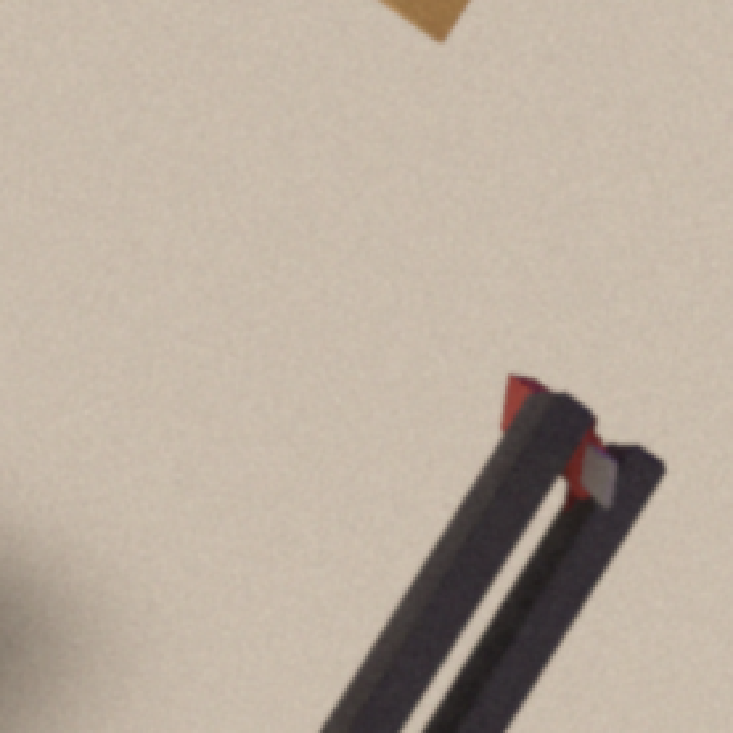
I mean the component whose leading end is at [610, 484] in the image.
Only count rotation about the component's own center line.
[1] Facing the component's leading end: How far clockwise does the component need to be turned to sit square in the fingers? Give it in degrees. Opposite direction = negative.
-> 26
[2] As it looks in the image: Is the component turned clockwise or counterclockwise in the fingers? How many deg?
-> counterclockwise, 26 degrees
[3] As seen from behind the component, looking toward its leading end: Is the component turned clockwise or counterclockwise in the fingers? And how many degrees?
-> clockwise, 26 degrees
